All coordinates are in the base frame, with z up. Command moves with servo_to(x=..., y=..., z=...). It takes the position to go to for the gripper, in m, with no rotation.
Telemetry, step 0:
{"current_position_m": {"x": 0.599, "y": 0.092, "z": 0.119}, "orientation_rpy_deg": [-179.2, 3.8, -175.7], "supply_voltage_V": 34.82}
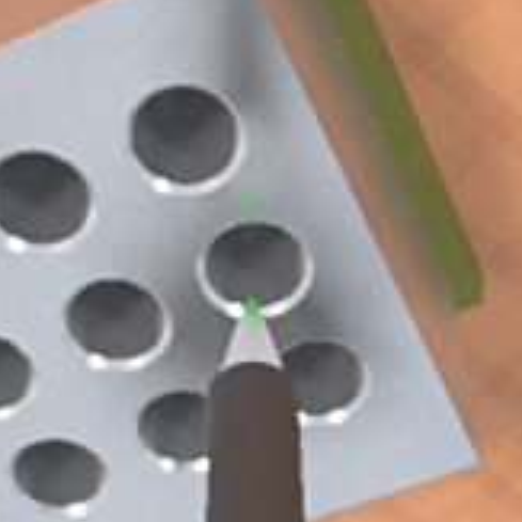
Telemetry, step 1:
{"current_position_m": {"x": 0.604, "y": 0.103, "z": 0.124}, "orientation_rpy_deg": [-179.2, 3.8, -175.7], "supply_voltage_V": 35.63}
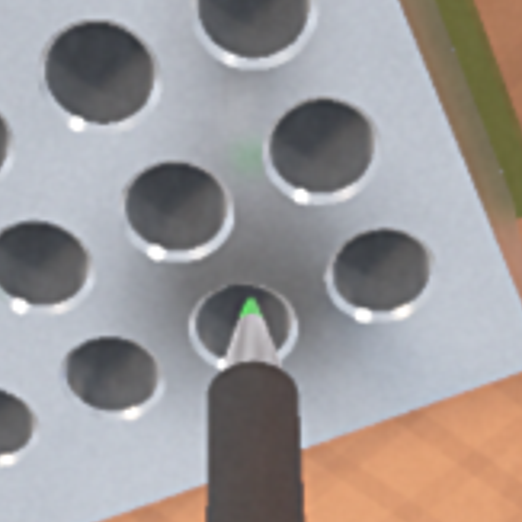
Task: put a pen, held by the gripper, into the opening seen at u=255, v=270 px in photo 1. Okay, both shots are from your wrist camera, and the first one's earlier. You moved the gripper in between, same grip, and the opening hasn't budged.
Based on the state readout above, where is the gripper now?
{"x": 0.604, "y": 0.103, "z": 0.124}
